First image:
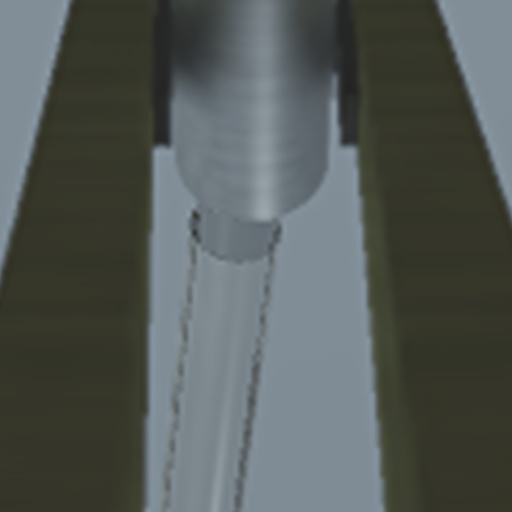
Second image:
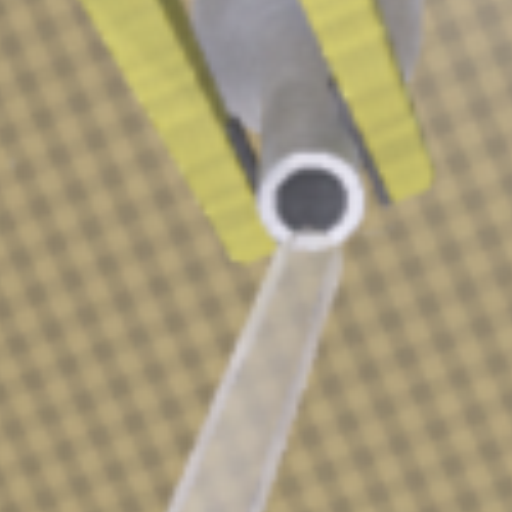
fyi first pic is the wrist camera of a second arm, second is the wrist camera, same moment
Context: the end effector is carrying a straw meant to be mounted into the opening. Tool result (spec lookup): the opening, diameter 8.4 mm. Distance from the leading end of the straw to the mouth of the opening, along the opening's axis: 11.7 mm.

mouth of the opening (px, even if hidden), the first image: (252, 153)
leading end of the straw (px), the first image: (235, 226)
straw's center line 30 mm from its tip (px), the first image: (205, 472)
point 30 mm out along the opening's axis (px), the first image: (249, 381)
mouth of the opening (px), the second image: (311, 201)
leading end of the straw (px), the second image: (309, 260)
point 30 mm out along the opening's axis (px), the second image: (313, 310)
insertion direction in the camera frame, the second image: [0.09, -0.43, 0.90]
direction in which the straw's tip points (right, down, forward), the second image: [0.22, -0.36, 0.91]
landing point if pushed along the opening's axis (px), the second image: (308, 220)
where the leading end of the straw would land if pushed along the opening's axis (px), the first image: (236, 132)

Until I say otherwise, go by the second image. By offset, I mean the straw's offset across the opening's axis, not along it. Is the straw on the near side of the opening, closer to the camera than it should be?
No

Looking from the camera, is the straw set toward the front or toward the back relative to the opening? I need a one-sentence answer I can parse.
It is set toward the back.

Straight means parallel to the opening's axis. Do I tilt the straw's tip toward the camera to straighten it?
Yes.

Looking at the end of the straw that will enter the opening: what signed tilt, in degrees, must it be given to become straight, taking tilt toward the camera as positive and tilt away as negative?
4°

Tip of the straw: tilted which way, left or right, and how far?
7° to the right

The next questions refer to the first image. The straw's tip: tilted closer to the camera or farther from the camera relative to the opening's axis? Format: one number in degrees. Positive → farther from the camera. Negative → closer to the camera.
+7

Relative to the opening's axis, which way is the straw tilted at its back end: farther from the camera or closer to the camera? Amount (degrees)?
closer, 7°
